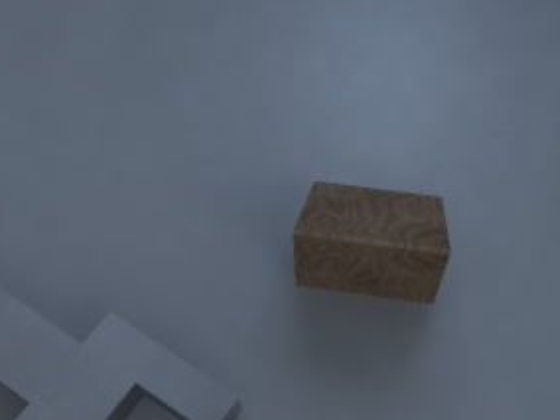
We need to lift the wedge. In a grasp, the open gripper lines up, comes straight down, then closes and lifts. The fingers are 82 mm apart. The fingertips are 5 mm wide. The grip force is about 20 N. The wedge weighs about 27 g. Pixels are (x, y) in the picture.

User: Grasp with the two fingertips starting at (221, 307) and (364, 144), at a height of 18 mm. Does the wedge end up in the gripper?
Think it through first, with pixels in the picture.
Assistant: Way in: clear.
The fingers overlap it by 9 mm from their tips.
They meet a corner or a slope.
That's too steep for friction to hold.
Answer: No
